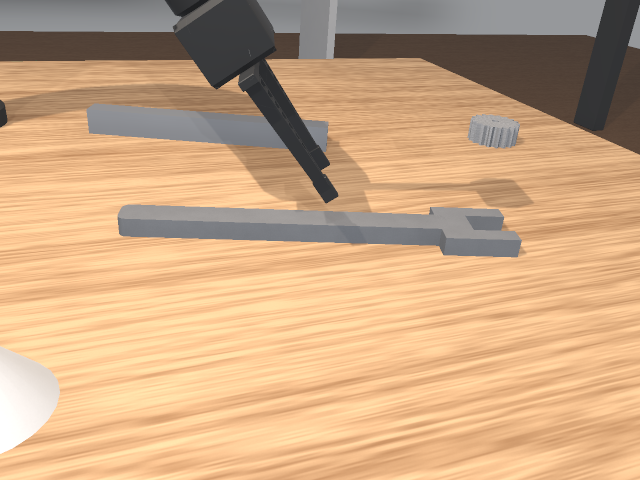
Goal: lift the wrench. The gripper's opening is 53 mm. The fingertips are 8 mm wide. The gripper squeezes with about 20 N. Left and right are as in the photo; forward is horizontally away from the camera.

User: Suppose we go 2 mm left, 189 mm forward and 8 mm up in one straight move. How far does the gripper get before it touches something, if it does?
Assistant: All the way
